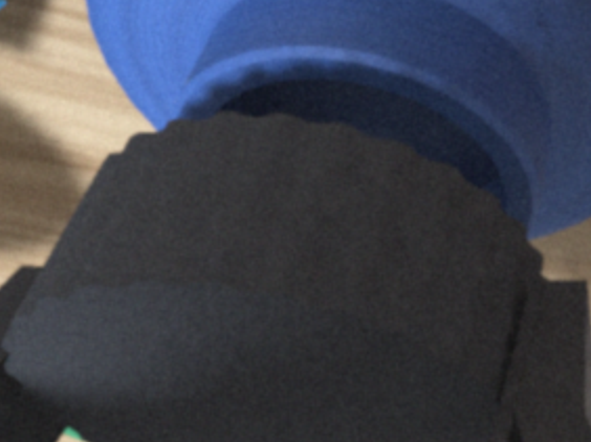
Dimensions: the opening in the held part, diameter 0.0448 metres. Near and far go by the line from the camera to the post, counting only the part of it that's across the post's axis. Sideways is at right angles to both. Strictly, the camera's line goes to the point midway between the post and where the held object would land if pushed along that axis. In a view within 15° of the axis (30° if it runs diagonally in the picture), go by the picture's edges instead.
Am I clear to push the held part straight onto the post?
Yes. It's lined up and straight, so guide it straight on.
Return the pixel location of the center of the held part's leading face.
(329, 262)
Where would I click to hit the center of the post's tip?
(357, 186)
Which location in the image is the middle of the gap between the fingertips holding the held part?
(315, 315)
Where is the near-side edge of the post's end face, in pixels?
(395, 72)
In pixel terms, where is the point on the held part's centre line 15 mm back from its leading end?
(287, 382)
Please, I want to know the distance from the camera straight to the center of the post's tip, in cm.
12.6 cm
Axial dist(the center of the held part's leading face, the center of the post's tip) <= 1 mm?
No
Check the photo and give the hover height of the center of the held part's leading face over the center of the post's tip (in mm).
11.3 mm
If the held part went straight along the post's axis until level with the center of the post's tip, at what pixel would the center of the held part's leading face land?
(354, 185)
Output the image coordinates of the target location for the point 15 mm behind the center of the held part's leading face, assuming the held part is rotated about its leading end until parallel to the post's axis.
(289, 381)
